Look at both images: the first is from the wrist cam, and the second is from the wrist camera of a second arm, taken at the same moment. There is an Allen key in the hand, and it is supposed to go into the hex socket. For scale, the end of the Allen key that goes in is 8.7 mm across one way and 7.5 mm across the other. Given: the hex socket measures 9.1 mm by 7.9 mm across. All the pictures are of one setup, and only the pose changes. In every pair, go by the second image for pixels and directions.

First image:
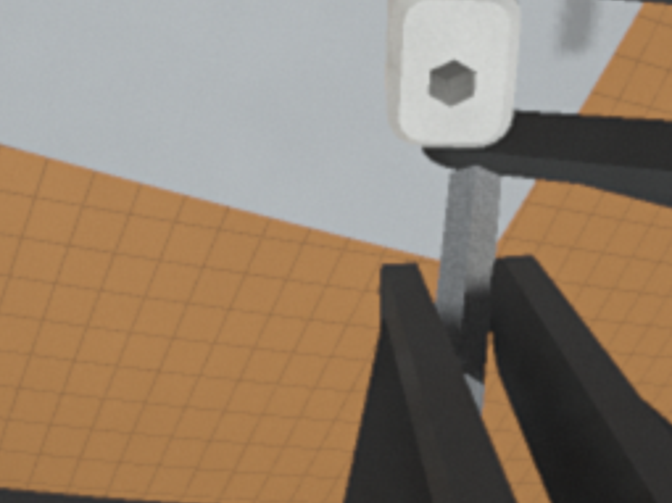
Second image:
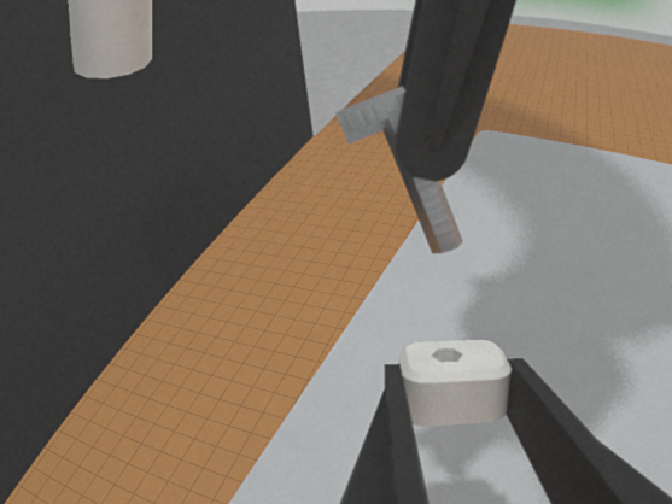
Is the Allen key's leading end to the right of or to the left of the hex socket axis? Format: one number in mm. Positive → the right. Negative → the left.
-0.6

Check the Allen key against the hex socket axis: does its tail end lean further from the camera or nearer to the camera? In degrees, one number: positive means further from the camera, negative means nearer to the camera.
3.9
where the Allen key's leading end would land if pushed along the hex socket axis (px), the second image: (445, 357)
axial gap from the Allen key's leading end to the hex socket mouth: 31.1 mm

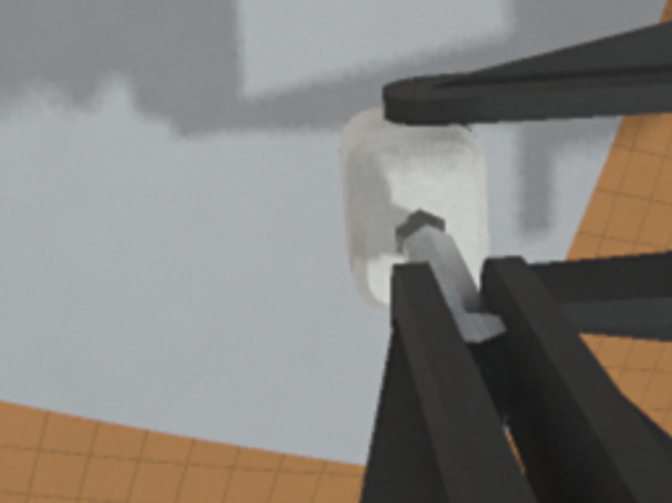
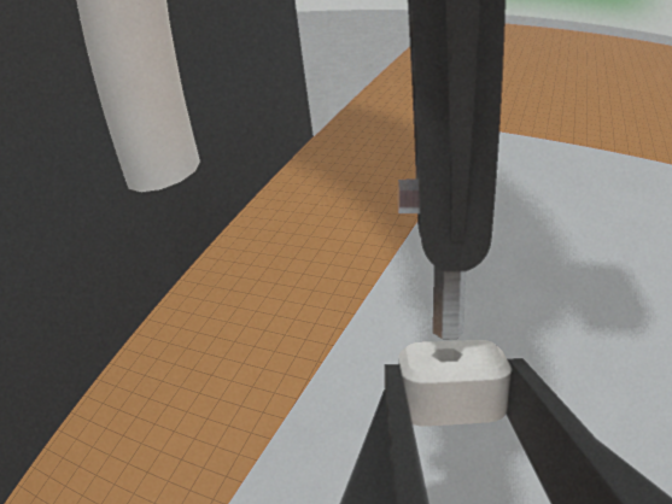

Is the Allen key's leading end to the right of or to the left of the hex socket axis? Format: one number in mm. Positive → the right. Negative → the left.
0.0

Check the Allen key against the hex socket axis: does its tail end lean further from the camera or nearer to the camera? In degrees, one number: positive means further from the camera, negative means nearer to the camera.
0.2
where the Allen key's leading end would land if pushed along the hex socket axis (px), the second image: (447, 355)
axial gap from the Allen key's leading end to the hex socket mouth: 6.4 mm
